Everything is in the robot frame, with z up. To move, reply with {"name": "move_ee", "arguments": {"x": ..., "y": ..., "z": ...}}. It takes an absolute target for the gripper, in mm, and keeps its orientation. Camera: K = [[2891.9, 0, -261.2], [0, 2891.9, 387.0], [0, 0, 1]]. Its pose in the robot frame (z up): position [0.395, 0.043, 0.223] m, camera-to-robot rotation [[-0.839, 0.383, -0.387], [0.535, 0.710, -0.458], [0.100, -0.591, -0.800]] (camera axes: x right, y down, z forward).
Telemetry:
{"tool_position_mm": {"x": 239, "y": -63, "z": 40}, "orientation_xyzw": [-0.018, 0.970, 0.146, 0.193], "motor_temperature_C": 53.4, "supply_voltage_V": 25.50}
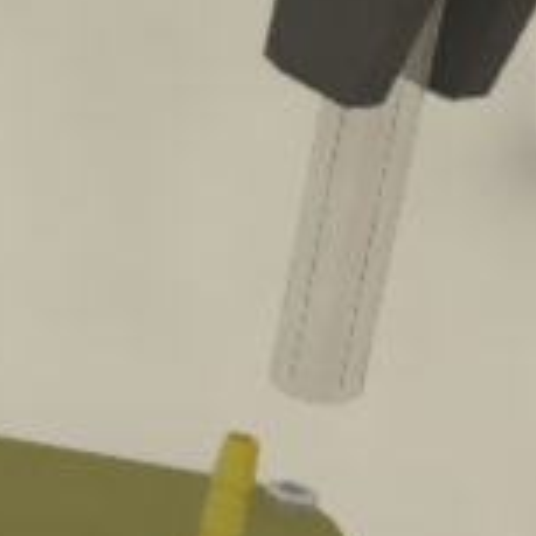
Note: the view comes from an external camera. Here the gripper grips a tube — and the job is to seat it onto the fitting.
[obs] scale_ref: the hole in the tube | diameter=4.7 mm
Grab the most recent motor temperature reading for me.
53.4 C
